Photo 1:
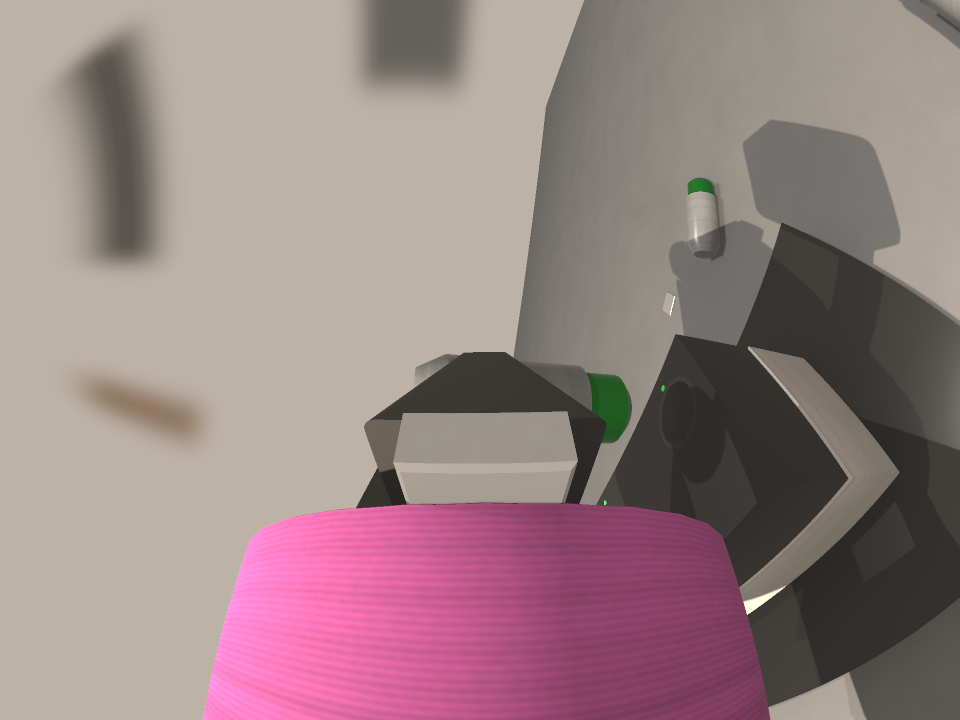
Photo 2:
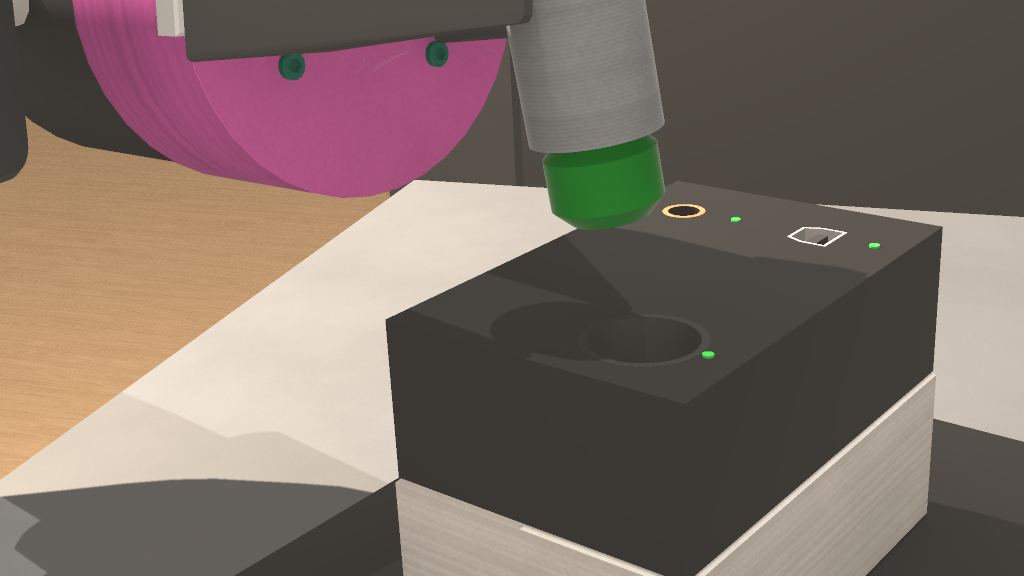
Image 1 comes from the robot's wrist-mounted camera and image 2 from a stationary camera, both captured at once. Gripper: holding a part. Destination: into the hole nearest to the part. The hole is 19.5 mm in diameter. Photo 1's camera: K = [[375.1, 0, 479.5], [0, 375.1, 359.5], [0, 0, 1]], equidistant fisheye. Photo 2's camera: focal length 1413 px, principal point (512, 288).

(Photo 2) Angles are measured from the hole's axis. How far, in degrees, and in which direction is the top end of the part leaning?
8° to the left

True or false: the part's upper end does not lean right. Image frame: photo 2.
true

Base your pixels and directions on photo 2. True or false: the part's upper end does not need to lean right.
false

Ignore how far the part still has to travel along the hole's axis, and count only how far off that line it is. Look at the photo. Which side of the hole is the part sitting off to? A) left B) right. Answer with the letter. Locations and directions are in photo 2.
A

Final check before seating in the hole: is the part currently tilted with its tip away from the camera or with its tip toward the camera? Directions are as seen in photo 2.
It is tilted with its tip 3° toward the camera.
